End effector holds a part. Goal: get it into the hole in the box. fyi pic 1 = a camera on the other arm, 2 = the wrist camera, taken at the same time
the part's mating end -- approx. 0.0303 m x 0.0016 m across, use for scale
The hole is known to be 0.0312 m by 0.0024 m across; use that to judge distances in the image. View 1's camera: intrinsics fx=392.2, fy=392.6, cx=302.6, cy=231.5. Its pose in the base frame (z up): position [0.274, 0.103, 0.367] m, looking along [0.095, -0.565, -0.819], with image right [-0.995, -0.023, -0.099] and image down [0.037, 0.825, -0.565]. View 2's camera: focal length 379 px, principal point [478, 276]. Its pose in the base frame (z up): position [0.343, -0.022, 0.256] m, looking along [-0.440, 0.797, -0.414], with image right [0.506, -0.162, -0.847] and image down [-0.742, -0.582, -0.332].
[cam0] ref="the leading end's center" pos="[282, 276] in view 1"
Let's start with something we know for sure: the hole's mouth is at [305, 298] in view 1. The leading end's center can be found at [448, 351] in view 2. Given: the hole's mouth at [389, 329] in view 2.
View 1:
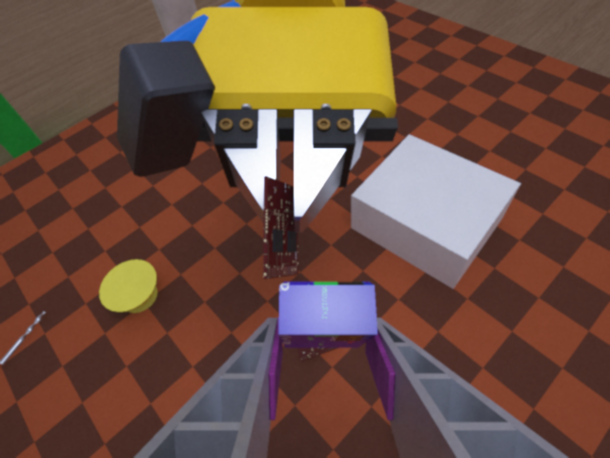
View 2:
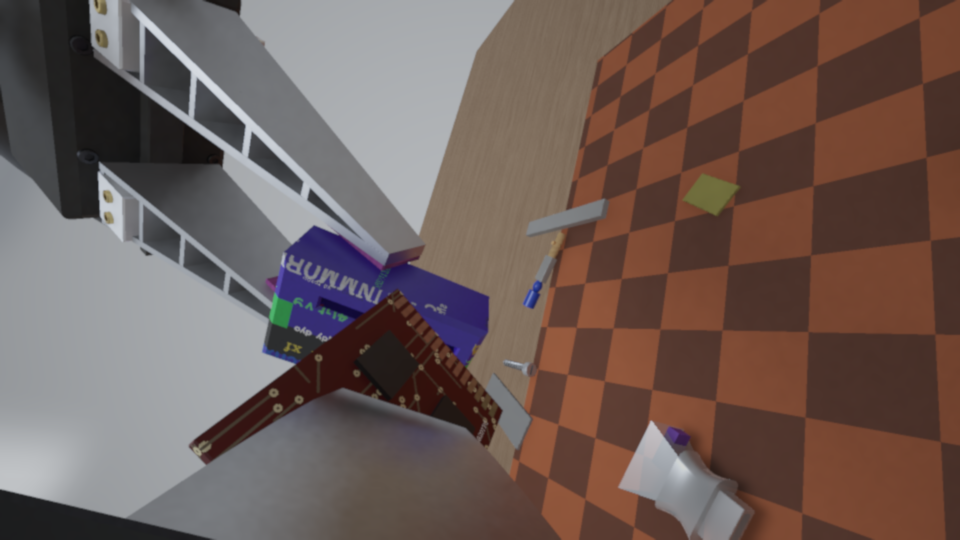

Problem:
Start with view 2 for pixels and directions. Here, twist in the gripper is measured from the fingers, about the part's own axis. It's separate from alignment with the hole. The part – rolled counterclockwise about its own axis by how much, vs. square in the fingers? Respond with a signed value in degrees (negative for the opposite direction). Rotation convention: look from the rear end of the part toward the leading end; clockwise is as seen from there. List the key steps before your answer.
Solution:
Across its leading end, its midline runs from [395, 290] to [500, 411]
Square in the fingers, that would run from [382, 309] to [518, 395]
So it's rolled about 21° clockwise
Answer: -21
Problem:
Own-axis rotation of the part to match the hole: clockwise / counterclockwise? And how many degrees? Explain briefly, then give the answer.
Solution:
Across its leading end, its midline runs from [395, 290] to [500, 411]
Matched to the hole, that would run from [381, 309] to [518, 395]
So it's rolled about 21° clockwise
Answer: Counterclockwise, 21 degrees
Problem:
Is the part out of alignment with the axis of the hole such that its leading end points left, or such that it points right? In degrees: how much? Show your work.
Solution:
Leading end at [448, 351]
10 mm back along its center line: [425, 383]
If it were straight, that would be at [442, 391]
The difference has a component of 18.6 px left
At about 6.07 px/mm, that's 18.6 / 6.07 = 3.1 mm
Its rear end leans asin(3.1 / 10) = 18° that way, so its leading end points right
Answer: Right, 18 degrees
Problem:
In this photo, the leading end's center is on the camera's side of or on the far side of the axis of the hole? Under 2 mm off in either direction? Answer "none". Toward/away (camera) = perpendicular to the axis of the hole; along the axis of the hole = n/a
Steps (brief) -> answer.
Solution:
View 2: leading end at [448, 351], hole at [389, 329]
View 1: leading end at [282, 276], hole at [305, 298]
Let g be the gap along the axis, d the offset away from view 2's camera, and s the offset to the right in view 2
s ≈ 12.7 mm
In view 2 it looks 0.3 mm out along the axis: 0.64 g + 0.76 d - 0.09 s = 0.3
In view 1 it looks 8.5 mm out along the axis: 0.98 g - 0.03 d - 0.2 s = 8.5
Solving: g = 11.0 mm, d = -7.4 mm
Answer: Camera's side
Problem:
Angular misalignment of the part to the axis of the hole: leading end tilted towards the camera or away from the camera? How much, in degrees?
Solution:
Away, 3 degrees
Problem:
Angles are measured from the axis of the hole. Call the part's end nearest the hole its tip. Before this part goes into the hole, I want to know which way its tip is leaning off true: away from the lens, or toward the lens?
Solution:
Away from the lens
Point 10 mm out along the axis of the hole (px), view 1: [305, 271]
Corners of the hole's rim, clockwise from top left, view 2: [320, 298], [457, 349], [452, 357], [318, 307]
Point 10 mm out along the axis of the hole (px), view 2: [377, 360]
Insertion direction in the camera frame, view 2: [0.04, -0.49, 0.87]
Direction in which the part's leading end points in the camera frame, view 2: [0.32, -0.35, 0.88]
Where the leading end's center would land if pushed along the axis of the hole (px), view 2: [454, 317]
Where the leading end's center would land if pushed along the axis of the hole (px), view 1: [281, 304]
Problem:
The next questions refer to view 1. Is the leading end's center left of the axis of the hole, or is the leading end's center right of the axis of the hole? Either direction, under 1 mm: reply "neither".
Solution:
Left
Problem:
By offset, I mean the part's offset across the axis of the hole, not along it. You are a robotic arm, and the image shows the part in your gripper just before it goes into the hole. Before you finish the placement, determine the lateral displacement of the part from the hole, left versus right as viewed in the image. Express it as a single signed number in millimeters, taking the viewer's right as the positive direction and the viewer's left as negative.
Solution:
-8.9 mm
